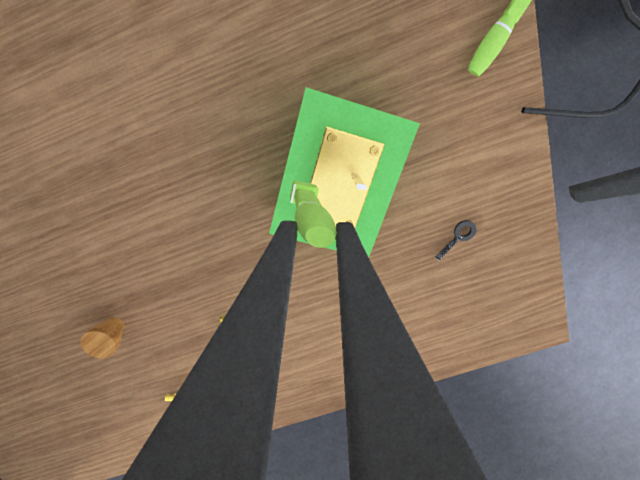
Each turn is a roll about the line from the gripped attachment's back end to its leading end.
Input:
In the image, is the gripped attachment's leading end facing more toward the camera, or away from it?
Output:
away
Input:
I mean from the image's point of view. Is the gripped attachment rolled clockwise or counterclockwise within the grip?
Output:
clockwise
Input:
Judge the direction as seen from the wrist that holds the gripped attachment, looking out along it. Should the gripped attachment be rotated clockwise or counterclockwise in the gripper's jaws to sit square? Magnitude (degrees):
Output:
counterclockwise, 11.3°
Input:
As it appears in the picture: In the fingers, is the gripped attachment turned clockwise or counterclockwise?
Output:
clockwise
